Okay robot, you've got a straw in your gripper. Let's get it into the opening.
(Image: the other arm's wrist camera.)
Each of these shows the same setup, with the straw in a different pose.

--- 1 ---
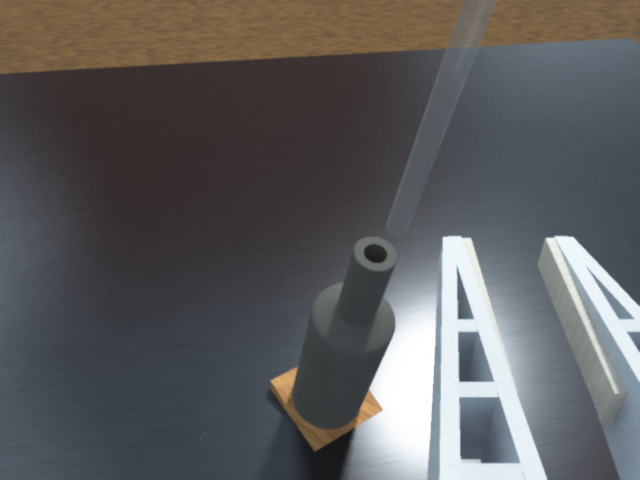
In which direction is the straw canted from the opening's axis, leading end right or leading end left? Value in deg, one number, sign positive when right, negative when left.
0
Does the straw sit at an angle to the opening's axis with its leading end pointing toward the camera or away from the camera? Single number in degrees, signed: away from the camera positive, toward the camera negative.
0
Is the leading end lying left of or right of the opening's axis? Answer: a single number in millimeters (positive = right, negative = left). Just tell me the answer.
3

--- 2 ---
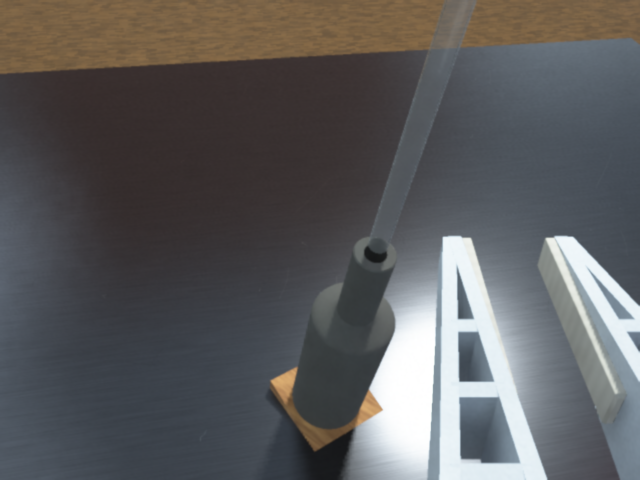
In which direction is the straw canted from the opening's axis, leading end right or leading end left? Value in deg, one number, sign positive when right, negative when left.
0
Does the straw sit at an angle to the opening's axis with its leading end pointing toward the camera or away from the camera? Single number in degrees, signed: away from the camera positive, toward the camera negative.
0

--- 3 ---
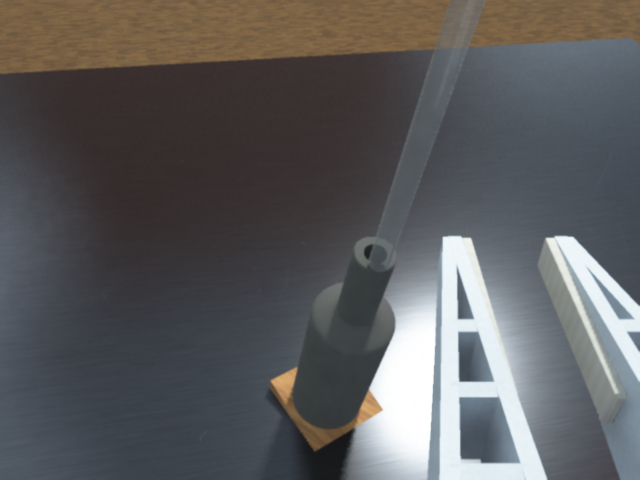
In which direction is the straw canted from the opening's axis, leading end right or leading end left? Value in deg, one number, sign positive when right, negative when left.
1
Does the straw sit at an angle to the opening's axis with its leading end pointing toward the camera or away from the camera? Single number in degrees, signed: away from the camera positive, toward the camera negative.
1
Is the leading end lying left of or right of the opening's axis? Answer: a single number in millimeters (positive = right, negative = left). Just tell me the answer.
2
